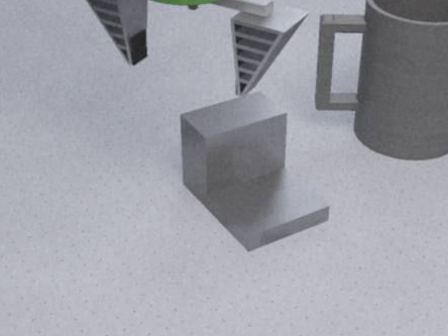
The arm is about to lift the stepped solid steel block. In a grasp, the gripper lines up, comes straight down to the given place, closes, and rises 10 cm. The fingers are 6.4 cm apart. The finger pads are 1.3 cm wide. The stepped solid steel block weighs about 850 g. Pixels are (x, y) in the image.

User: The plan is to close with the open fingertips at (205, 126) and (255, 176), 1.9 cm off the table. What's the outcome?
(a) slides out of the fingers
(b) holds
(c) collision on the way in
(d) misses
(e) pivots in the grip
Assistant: b
